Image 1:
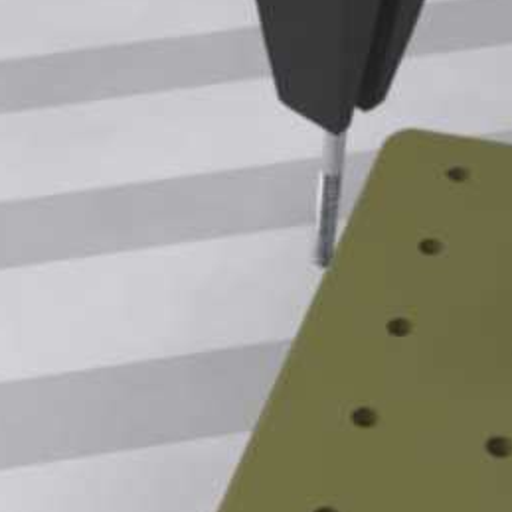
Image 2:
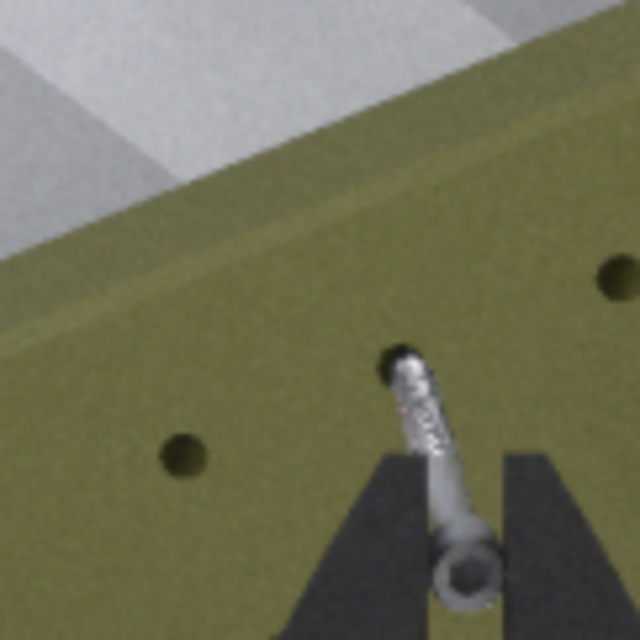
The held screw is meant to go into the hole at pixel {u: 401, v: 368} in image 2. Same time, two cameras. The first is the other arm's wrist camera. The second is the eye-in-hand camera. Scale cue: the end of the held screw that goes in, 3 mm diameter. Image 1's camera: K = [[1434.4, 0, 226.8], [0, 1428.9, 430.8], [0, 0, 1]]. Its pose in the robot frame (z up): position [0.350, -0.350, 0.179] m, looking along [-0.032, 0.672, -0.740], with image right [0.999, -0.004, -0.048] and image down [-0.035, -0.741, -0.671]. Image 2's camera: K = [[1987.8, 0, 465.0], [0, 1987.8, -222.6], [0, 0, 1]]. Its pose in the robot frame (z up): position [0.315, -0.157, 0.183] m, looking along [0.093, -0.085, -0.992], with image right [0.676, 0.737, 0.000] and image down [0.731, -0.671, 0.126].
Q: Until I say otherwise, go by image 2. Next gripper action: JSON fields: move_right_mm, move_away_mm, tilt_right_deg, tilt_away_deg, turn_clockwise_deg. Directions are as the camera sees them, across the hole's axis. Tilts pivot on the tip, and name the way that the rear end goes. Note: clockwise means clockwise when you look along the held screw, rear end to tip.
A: {"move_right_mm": -0.9, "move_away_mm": 9.7, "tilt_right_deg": -8, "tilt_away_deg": 1, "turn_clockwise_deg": 0}
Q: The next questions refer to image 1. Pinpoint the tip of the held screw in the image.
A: x=321, y=263
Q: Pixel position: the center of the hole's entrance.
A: x=365, y=417
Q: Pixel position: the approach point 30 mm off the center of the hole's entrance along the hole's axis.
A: x=370, y=261
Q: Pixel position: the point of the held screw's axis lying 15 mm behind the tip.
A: x=331, y=169
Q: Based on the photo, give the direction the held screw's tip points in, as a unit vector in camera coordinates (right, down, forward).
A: [-0.05, 0.75, 0.66]
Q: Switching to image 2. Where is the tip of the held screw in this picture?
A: x=412, y=376
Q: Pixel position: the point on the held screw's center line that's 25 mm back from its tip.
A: x=462, y=553
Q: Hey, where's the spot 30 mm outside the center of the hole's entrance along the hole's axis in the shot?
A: x=387, y=552
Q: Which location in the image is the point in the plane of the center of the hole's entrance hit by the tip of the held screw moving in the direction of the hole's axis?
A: x=420, y=256
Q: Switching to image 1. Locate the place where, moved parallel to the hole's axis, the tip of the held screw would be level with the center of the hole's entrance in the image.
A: x=321, y=381
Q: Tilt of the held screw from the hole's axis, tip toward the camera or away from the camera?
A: toward
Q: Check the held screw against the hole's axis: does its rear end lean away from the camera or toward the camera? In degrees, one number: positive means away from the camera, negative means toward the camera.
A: 7
